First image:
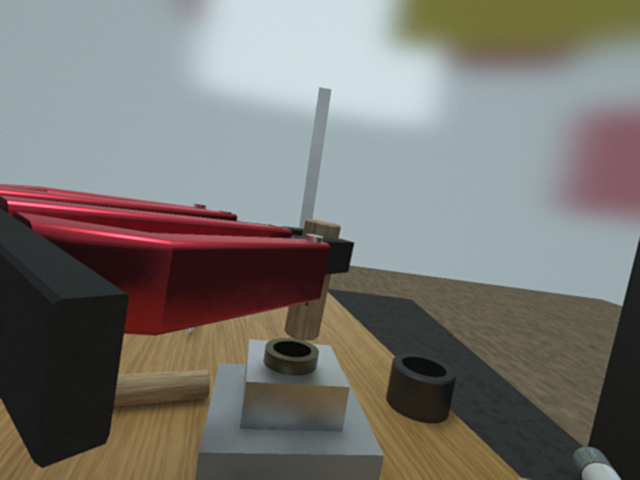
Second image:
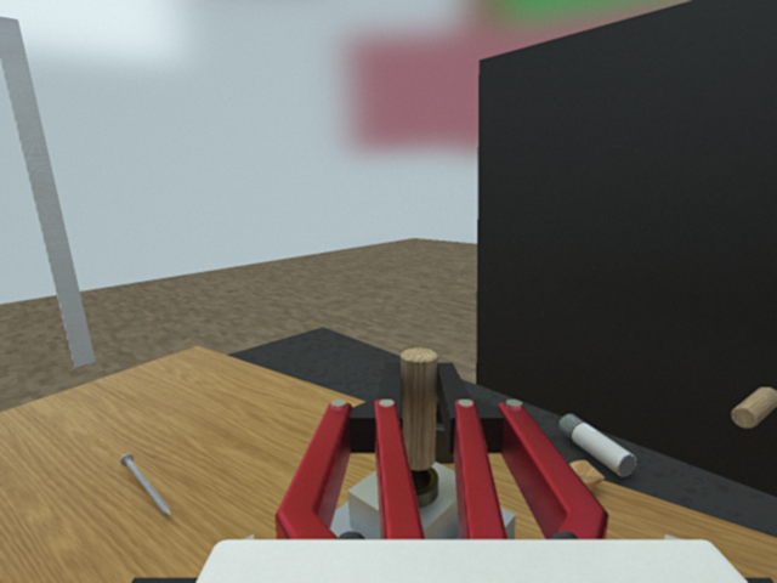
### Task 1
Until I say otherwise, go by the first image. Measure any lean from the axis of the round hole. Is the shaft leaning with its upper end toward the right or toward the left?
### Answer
Its upper end is leaning toward the right.

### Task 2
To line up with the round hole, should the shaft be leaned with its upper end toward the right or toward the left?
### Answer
Its upper end should be leaned toward the left.

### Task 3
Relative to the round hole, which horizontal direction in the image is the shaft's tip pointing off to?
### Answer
Left

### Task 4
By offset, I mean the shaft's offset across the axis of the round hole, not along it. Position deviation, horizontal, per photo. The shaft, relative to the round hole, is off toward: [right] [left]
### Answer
Right

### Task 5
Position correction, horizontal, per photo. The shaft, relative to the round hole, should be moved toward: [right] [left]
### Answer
Left

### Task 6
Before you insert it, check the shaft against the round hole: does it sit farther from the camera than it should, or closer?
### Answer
Closer

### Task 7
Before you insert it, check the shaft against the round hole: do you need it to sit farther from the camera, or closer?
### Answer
Farther

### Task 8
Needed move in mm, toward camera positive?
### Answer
-1.0 mm
